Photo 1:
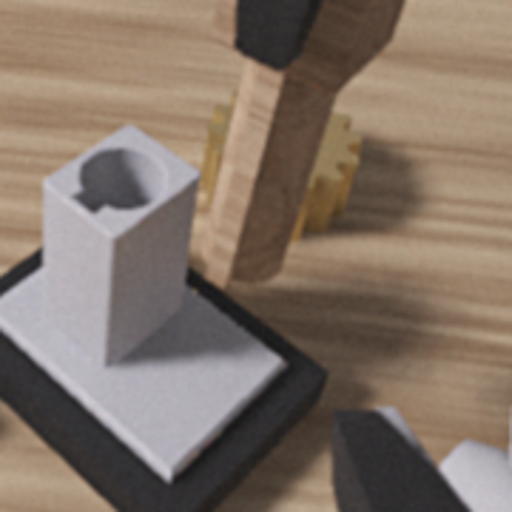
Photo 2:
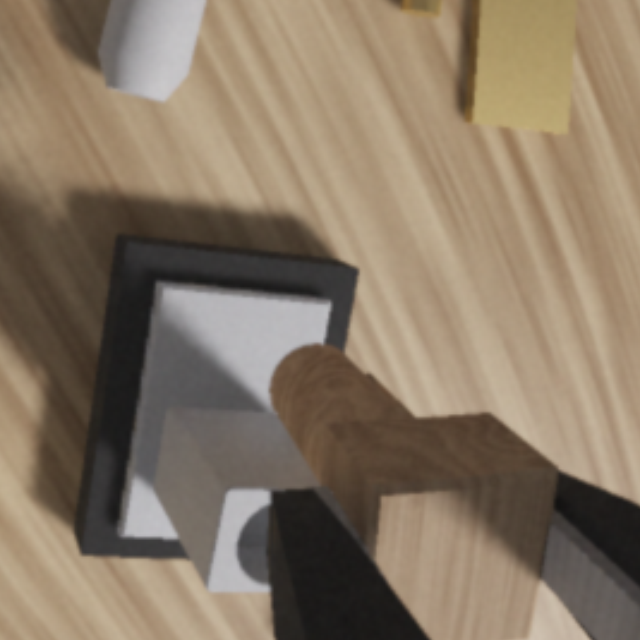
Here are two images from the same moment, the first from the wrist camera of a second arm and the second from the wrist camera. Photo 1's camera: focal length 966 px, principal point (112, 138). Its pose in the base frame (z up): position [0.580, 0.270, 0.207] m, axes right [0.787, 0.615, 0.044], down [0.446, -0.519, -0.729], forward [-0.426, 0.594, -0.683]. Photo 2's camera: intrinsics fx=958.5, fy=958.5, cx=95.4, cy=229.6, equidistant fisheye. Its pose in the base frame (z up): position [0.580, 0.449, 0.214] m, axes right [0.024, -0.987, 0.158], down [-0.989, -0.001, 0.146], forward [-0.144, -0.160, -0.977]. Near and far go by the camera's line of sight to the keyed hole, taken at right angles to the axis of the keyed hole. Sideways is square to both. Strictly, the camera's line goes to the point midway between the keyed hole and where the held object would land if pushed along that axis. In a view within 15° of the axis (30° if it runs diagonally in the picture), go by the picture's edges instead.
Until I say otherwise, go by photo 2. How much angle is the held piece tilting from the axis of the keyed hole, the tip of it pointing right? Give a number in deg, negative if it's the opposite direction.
6

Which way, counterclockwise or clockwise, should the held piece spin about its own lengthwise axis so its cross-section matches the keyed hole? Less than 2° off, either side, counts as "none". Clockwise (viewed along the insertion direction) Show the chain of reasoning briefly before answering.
Across its tip, its midline runs from (261, 389) to (363, 384)
Matched to the keyed hole, that would run from (262, 381) to (362, 392)
So it's rolled about 9° counterclockwise
=> clockwise

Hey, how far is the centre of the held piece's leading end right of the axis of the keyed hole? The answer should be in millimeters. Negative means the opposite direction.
23.2

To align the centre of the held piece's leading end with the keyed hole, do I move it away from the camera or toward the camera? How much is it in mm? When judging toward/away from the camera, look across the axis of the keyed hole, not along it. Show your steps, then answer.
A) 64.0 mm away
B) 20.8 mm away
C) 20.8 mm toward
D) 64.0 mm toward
Photo 2: tip at (313, 387), keyed hole at (283, 542)
Photo 1: tip at (242, 253), keyed hole at (123, 177)
Let g be the gap along the axis, d the offset away from photo 2's camera, and s the offset to the right in photo 2
s ≈ 23.2 mm
In photo 2 it looks -18.5 mm out along the axis: 0.56 g + 0.82 d - 0.09 s = -18.5
In photo 1 it looks -13.1 mm out along the axis: 0.7 g - 0.11 d - 0.7 s = -13.1
Solving: g = 1.2 mm, d = -20.8 mm
=> B

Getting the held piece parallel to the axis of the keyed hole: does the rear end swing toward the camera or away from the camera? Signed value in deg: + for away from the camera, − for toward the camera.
5

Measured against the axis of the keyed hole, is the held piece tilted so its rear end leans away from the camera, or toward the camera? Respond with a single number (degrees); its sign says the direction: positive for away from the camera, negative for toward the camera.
-5
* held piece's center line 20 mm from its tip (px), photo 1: (264, 174)
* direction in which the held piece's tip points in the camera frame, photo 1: [-0.12, 0.79, 0.60]
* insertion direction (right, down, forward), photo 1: [-0.04, 0.73, 0.68]
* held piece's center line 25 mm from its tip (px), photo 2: (352, 436)
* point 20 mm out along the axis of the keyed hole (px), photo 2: (322, 594)
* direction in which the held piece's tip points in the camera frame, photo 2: [-0.03, -0.14, 0.99]
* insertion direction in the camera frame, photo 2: [-0.16, -0.15, 0.98]
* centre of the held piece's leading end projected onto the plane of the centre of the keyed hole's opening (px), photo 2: (310, 385)
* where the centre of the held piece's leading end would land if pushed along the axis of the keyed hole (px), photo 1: (241, 257)

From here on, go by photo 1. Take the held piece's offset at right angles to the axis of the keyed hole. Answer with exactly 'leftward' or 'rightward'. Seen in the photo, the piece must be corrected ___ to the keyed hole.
leftward

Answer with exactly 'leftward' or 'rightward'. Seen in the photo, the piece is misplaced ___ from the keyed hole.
rightward
